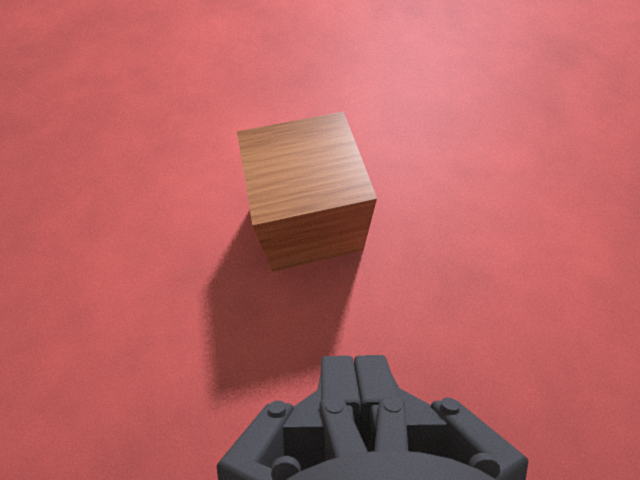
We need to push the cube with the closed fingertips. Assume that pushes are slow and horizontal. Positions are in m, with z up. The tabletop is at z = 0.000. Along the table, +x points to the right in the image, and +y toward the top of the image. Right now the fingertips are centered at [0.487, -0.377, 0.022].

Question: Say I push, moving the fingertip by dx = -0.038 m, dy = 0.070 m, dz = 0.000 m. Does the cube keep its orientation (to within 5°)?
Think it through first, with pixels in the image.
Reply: The push goes from [353, 382] to [260, 212].
In the image, it goes mostly up.
The center of mass is at [305, 196].
The push's line passes left of the center of mass.
Pushing up, left of the center of mass, turns it clockwise.
Answer: No
